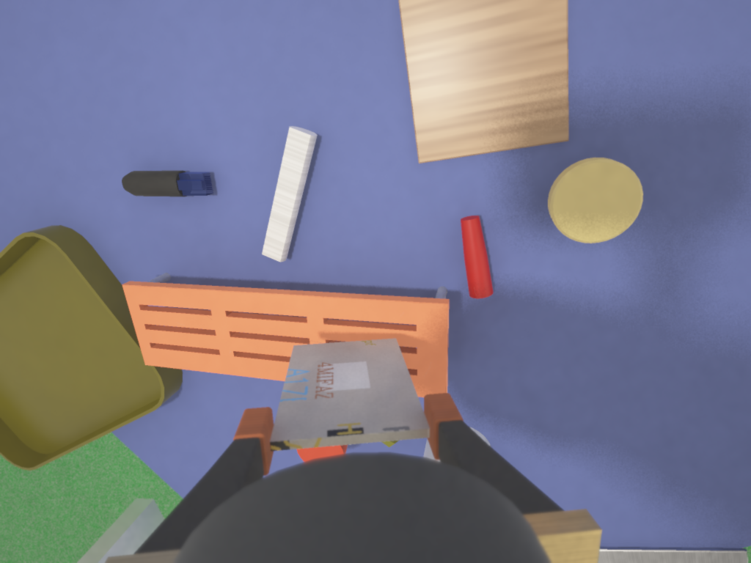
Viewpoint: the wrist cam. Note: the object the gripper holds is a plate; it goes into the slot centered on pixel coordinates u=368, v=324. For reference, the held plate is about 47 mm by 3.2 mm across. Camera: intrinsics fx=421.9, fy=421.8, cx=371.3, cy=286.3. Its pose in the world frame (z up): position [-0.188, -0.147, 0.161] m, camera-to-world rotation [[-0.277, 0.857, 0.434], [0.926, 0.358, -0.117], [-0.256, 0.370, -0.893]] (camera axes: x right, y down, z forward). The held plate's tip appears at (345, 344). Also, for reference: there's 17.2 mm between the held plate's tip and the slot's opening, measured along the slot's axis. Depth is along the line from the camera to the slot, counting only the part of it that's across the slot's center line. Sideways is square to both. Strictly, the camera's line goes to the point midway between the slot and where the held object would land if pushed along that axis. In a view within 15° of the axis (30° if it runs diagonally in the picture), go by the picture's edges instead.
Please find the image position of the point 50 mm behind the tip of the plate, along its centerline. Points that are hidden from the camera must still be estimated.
(348, 400)

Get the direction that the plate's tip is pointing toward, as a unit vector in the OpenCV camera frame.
[-0.08, -0.25, 0.96]

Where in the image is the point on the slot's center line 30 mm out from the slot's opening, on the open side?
(350, 356)

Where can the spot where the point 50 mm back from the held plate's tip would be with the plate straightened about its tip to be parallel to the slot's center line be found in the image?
(301, 414)

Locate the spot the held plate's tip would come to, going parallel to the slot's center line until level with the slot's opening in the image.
(356, 327)

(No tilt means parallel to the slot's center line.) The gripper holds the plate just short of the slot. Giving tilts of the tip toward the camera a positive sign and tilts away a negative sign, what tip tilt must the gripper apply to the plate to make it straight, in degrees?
+16.5°

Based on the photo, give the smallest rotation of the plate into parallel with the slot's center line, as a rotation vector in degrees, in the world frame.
[16, 13, 0]

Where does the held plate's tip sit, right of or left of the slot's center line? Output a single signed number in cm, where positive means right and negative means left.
-0.4

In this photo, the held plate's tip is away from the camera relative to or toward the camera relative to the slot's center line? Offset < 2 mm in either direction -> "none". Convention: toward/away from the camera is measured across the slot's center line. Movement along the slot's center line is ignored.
Away

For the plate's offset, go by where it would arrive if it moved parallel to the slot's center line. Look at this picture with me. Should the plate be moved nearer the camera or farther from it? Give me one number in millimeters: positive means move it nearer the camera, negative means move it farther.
+5 mm

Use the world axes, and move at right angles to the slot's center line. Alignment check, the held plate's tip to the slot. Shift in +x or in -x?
-x

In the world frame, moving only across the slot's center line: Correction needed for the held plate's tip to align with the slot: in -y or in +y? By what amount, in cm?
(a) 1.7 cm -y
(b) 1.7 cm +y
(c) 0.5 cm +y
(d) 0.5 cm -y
c

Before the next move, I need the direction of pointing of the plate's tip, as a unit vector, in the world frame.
[0.23, -0.28, -0.93]

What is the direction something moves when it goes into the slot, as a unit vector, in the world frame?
[0.00, 0.00, -1.00]
